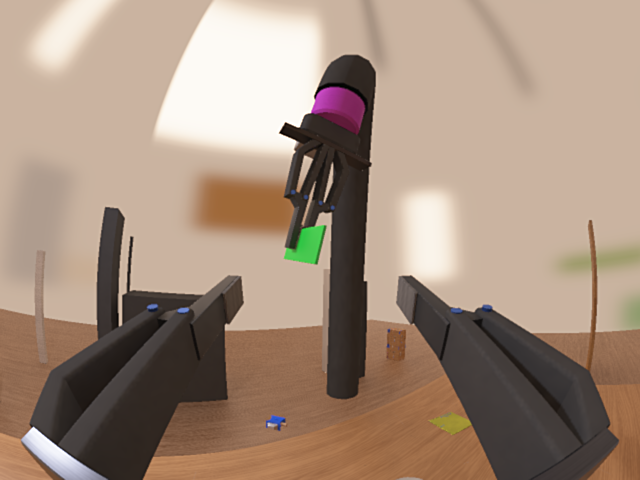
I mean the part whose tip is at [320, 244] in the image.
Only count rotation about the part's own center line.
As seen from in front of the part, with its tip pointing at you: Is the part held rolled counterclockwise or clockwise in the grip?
counterclockwise
